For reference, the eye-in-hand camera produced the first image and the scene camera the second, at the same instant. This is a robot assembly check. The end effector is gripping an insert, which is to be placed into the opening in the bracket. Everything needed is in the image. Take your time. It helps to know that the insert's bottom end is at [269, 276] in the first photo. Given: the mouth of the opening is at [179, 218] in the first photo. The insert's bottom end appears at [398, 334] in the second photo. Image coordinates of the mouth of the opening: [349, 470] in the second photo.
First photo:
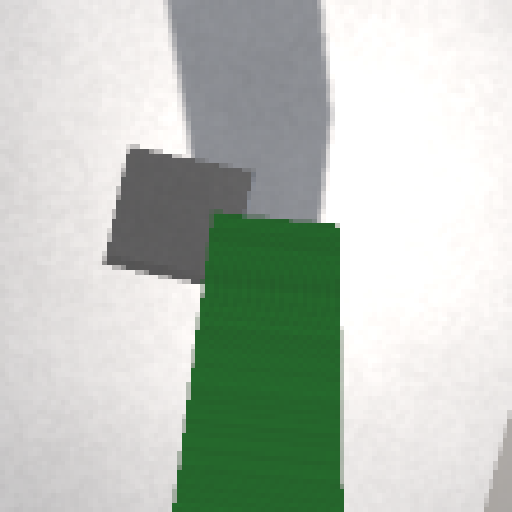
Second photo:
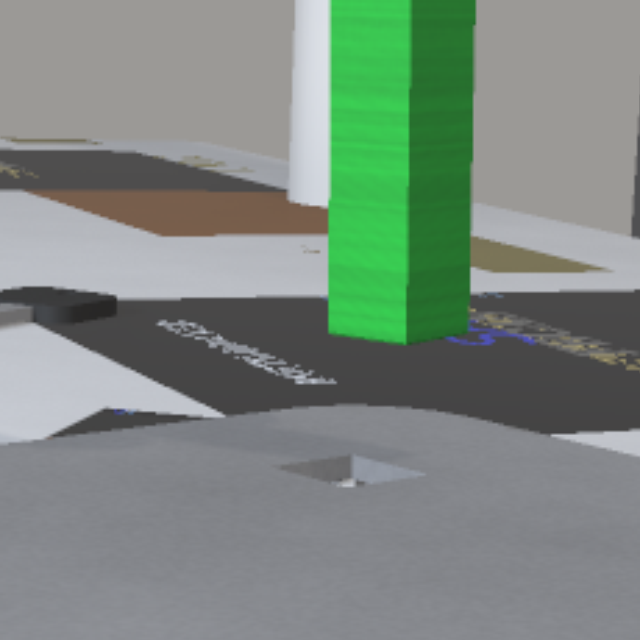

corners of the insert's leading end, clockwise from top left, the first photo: [212, 210], [339, 223], [326, 341], [201, 328]
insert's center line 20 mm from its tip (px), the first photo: [262, 389]
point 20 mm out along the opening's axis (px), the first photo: [169, 324]
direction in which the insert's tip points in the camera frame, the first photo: [0.07, -0.25, 0.97]
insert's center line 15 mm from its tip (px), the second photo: [401, 166]
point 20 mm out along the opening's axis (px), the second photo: [359, 245]
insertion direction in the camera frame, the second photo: [-0.05, 0.98, 0.21]
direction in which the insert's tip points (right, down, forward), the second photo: [-0.02, 0.98, 0.22]
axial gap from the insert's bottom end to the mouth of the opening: 11 mm
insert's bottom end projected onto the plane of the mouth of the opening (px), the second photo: [392, 459]
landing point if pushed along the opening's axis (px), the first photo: [269, 218]
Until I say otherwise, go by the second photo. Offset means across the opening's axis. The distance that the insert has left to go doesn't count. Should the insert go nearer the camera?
Yes
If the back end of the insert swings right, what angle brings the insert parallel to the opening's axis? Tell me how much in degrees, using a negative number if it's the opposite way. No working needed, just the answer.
2.0
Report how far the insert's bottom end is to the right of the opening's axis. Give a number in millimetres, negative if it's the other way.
4
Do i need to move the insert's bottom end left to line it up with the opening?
yes
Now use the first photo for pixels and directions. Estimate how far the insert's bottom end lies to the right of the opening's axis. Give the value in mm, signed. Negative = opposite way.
7
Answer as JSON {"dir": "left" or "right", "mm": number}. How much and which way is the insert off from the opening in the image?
{"dir": "right", "mm": 7}
